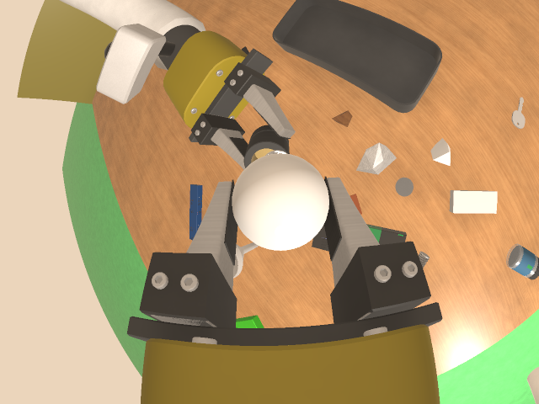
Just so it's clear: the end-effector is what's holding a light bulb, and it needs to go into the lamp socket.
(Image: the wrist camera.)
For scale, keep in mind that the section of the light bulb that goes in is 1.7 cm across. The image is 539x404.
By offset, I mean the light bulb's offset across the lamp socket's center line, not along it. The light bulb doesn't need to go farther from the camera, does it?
Yes, it does.
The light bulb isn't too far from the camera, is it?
No, it isn't.
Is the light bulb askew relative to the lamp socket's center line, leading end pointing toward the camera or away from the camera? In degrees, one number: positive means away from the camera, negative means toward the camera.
7
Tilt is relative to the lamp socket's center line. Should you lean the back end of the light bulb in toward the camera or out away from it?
away
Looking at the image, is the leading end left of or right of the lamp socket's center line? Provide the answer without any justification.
right
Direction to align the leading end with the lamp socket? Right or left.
left
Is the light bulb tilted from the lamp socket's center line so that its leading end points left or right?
left
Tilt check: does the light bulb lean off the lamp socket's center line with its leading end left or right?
left
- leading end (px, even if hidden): x=277, y=164
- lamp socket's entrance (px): x=266, y=162
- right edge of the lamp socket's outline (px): x=282, y=164
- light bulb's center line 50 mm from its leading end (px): x=282, y=220
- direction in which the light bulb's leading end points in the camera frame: [0.00, -0.51, 0.86]
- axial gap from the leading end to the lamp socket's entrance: 13.0 mm
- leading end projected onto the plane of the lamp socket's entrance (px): x=277, y=154
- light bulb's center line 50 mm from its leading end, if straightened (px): x=274, y=233
